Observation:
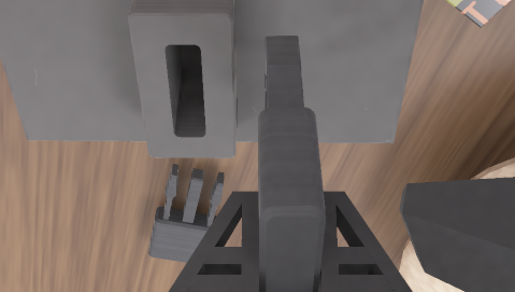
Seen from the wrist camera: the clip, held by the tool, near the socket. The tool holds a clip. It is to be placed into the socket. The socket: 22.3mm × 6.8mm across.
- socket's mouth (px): (186, 93)
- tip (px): (280, 81)
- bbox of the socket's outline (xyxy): [164, 44, 206, 137]
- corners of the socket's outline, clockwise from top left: (164, 44), (200, 44), (206, 137), (174, 137)
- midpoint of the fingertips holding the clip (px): (287, 198)
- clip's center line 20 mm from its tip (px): (284, 149)
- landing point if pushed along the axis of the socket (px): (280, 73)
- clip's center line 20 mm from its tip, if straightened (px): (282, 150)
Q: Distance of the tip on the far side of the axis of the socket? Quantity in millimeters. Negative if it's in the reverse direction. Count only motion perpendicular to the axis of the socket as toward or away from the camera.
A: -6
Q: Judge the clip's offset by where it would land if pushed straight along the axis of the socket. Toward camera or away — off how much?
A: 6 mm toward the camera.
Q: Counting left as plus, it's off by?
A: -18 mm
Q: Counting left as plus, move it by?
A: 18 mm
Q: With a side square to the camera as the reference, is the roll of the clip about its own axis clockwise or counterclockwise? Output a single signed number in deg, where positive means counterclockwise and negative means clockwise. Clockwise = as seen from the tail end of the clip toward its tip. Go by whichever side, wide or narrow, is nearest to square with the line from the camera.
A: -4
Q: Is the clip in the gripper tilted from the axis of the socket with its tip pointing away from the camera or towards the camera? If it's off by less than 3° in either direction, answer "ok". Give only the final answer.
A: ok
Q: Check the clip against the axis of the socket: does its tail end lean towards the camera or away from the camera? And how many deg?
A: towards, 1°
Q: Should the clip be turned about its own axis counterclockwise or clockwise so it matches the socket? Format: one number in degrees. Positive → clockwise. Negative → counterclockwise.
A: 1
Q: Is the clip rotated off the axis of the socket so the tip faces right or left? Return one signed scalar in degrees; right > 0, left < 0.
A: -1
